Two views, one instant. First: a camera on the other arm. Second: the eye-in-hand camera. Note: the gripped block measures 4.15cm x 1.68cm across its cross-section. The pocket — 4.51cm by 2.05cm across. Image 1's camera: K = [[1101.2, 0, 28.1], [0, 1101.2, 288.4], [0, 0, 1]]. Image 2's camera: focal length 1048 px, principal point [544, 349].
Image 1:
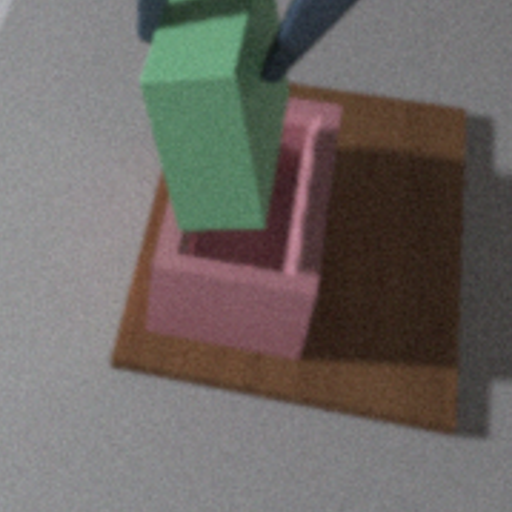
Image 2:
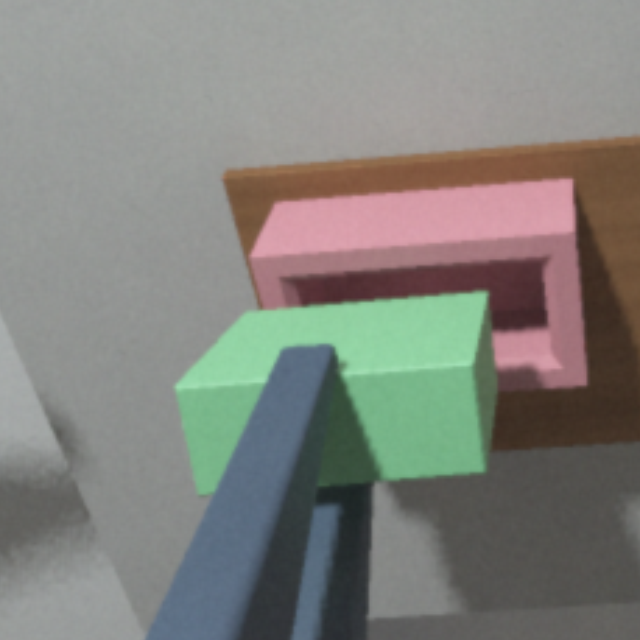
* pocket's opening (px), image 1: [252, 181]
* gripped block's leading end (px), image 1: [236, 159]
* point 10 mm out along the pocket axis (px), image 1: [258, 147]
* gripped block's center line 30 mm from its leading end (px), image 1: [212, 38]
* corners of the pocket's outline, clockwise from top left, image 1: [221, 105], [311, 119], [287, 266], [187, 248]
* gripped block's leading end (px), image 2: [373, 347]
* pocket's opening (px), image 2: [425, 324]
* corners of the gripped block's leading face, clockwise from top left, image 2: [246, 311], [487, 290], [498, 383], [263, 403]
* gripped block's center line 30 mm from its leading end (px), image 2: [341, 413]
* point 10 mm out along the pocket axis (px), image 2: [419, 354]
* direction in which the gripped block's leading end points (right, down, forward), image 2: [0.00, -0.32, 0.95]
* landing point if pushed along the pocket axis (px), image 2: [382, 309]
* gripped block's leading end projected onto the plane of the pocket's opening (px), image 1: [230, 201]

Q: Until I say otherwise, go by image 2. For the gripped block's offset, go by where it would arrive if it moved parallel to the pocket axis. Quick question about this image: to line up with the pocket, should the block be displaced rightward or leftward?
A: It should be displaced rightward.

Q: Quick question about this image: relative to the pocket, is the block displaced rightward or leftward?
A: It's displaced leftward.

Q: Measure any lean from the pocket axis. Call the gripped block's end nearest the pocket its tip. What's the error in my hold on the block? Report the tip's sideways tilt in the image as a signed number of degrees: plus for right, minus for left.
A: 4°

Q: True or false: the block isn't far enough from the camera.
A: True

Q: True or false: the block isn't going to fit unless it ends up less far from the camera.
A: False

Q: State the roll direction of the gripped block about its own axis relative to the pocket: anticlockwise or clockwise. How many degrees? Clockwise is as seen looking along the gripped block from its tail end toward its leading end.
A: 0°

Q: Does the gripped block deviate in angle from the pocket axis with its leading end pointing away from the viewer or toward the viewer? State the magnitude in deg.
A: away, 15°

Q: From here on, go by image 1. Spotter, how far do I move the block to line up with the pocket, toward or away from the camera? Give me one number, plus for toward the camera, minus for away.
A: -7.1 mm

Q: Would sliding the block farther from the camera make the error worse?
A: No
